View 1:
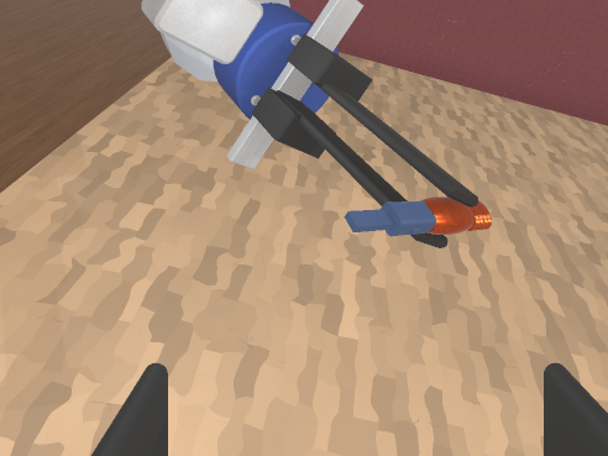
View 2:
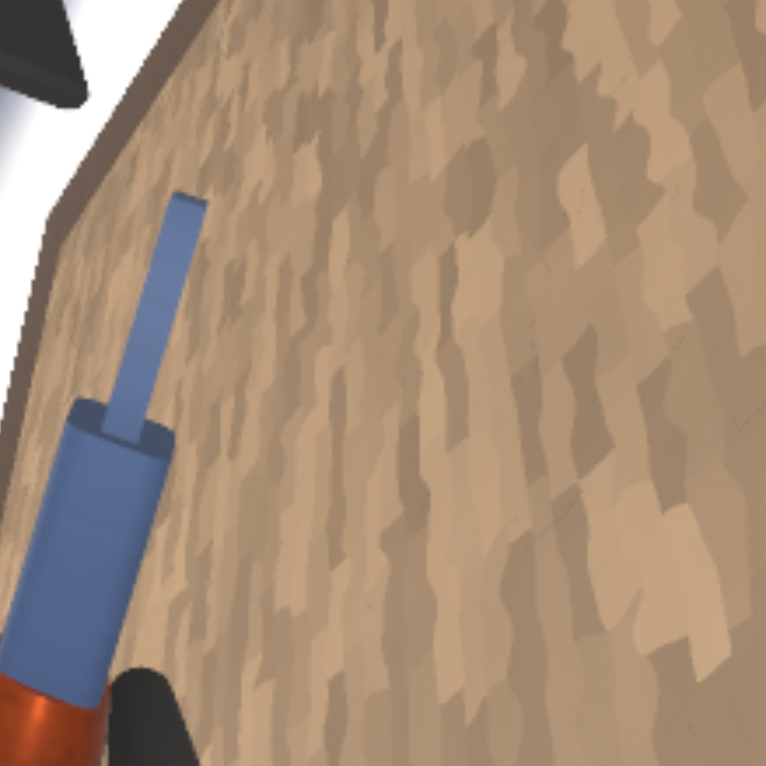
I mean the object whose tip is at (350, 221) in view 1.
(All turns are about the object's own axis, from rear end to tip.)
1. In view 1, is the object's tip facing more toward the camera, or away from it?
Toward
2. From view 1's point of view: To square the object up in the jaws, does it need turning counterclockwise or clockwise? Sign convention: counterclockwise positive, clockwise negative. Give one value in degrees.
14
